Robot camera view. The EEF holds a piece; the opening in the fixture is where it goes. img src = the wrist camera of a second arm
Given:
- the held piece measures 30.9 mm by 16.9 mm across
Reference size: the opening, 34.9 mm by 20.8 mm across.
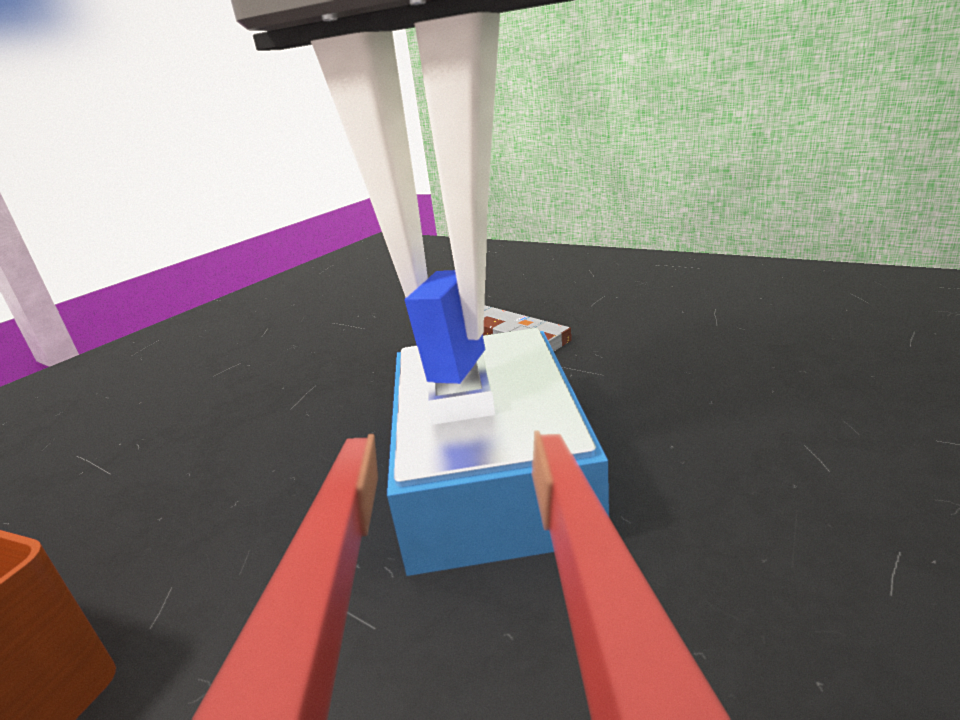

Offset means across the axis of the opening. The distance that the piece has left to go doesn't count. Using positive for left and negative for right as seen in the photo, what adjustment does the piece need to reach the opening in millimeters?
+1.0 mm
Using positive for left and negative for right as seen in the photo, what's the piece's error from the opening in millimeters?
-1.0 mm
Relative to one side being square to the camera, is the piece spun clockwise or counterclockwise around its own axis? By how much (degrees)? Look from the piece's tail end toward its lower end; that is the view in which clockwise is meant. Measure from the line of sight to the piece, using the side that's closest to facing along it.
clockwise, 30°
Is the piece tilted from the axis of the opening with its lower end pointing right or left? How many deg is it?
right, 4°
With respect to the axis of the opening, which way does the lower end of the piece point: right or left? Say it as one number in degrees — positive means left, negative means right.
-4
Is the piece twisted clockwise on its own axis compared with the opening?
yes
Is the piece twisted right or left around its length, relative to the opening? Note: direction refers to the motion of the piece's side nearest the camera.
left
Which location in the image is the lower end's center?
[457, 366]
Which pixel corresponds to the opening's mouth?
[456, 373]
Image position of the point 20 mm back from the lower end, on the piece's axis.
[448, 327]
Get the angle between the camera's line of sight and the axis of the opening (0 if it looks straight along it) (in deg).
62°
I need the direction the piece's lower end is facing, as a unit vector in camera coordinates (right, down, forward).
[0.19, 0.87, 0.46]
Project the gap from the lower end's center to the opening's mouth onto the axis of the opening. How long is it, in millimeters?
3.9 mm
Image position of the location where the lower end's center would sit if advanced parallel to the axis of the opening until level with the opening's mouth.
[458, 373]
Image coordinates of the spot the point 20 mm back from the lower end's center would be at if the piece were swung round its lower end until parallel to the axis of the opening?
[451, 326]
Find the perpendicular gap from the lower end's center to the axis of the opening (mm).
1.0 mm
